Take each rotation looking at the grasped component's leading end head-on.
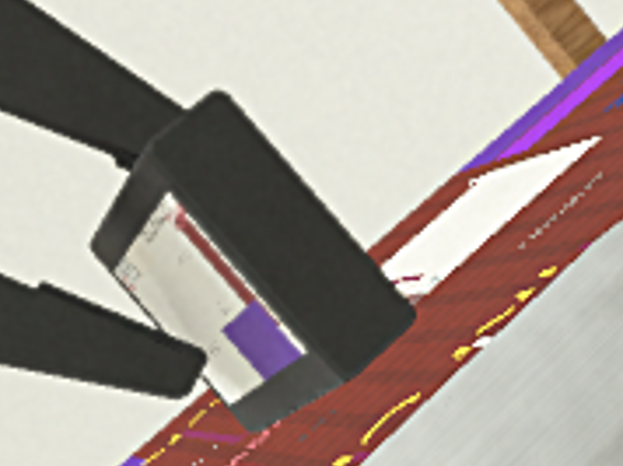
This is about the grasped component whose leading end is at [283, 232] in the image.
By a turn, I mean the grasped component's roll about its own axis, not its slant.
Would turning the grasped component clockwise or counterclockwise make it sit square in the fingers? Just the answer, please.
counterclockwise
